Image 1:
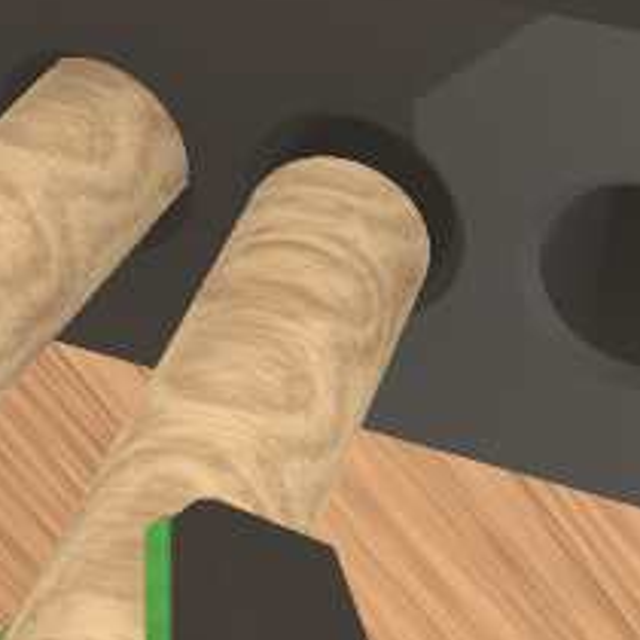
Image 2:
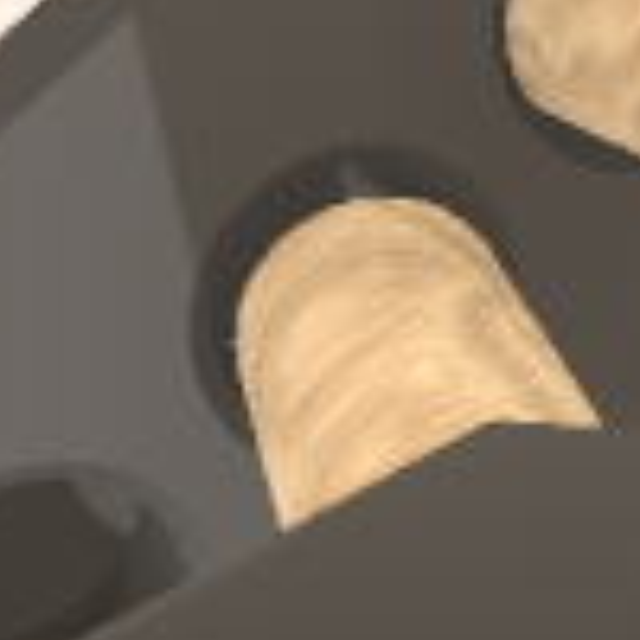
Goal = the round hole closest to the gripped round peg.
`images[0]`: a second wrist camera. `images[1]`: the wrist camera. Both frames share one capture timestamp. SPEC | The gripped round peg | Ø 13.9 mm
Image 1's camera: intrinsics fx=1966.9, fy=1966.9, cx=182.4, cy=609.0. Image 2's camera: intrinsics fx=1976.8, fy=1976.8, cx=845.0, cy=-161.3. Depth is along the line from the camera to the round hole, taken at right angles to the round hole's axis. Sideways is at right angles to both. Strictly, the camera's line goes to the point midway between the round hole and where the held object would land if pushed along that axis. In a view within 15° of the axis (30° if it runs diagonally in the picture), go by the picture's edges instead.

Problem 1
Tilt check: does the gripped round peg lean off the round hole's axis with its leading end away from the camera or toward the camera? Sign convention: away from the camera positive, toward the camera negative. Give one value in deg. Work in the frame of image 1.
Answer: +5
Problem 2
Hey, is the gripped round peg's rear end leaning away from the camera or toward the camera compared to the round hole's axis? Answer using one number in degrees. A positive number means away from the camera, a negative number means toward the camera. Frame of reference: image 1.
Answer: -5
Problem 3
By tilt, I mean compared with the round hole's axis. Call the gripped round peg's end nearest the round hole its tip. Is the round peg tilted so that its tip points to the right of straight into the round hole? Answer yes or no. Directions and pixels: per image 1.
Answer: no
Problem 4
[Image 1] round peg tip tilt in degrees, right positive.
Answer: -6
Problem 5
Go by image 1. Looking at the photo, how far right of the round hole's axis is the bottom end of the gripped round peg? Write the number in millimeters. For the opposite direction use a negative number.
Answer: 0.0
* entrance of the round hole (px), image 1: [351, 218]
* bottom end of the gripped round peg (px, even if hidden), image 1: [339, 234]
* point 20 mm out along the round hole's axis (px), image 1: [232, 377]
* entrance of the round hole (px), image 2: [360, 308]
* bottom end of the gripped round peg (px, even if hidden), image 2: [370, 319]
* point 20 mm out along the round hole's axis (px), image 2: [474, 418]
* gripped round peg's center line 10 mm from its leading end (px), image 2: [405, 397]
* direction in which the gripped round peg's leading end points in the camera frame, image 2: [-0.39, -0.15, 0.91]
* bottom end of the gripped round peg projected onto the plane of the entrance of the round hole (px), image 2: [360, 308]
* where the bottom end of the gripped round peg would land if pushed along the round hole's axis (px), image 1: [351, 218]
